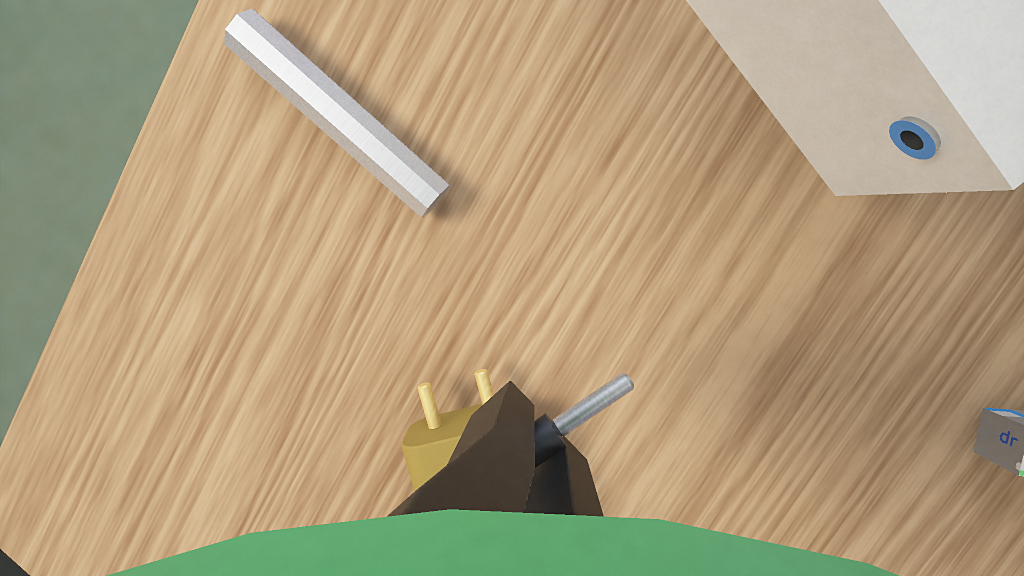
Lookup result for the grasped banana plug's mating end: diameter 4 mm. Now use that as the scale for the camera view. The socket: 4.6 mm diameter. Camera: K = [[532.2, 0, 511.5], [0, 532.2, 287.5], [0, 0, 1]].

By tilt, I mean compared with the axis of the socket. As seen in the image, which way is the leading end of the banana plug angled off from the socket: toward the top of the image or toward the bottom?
bottom
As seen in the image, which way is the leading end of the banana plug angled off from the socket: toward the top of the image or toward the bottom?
bottom
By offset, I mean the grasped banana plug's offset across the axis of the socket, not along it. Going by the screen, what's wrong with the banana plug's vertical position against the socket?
It's low
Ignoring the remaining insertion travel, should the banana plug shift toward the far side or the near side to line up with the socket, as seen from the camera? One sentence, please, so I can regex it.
It should shift toward the near side.
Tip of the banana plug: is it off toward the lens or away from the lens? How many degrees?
Away from the lens, 6.9°
